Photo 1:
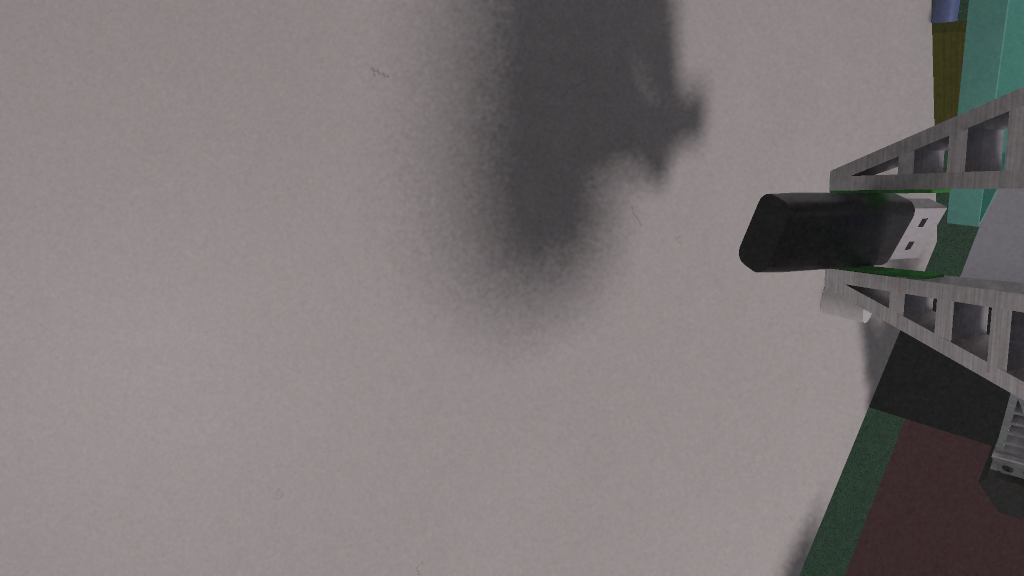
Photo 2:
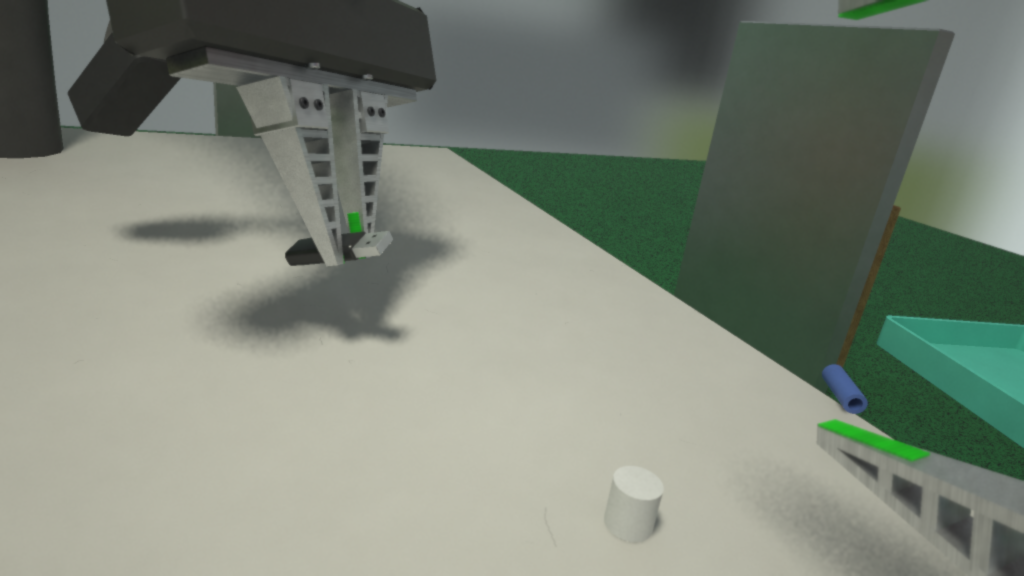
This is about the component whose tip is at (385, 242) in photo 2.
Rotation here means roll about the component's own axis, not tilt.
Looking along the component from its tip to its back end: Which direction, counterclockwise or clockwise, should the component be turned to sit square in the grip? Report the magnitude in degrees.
Clockwise, 25°

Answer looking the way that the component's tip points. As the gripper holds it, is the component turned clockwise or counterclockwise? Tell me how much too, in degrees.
Clockwise, 25°

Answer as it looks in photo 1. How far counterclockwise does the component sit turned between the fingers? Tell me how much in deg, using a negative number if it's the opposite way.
-25

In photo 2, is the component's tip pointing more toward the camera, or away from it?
Toward
